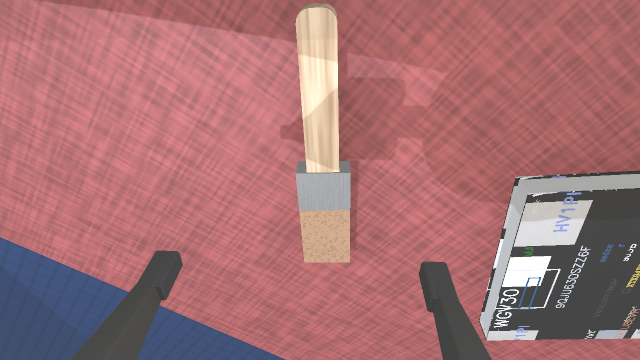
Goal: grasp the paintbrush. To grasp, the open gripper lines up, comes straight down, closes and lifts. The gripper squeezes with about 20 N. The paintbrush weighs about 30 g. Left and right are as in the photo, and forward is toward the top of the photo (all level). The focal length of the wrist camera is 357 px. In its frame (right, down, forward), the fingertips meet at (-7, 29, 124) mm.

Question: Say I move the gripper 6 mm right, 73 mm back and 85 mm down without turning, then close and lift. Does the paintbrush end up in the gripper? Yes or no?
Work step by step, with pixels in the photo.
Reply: Open fingertips: (261, 241) and (387, 246)
Their height above the table: 6 mm
Way in: clear.
The fingers overlap it by 6 mm from their tips.
Width at the pads: 29 mm
Once gripped, the pads press on it head-on.
Weight: about 30 g
Center of mass: (323, 169), 59 mm horizontally from the middle of where it's gripped
The pads can hold that.
Answer: Yes
